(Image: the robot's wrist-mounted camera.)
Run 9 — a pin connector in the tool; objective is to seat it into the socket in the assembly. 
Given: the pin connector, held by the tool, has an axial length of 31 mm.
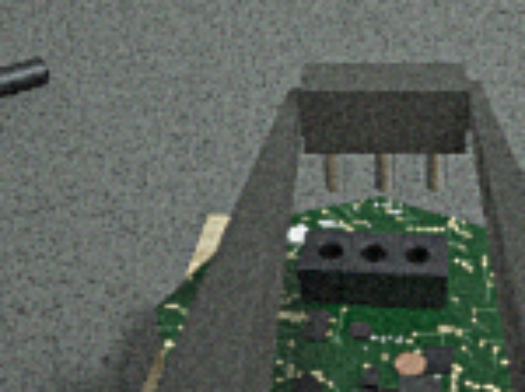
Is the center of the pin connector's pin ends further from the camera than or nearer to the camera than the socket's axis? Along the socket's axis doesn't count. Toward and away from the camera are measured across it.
nearer
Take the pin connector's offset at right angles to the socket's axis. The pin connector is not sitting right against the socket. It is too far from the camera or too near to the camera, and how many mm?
Too near to the camera, by 14 mm.
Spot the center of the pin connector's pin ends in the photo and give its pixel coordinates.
(385, 186)
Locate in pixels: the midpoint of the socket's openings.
(374, 251)
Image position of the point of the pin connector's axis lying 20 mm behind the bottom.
(384, 117)
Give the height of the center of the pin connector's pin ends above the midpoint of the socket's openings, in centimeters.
3.7
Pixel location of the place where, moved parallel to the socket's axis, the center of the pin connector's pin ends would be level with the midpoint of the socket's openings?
(388, 287)
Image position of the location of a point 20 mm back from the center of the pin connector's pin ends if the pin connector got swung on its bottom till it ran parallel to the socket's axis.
(383, 121)
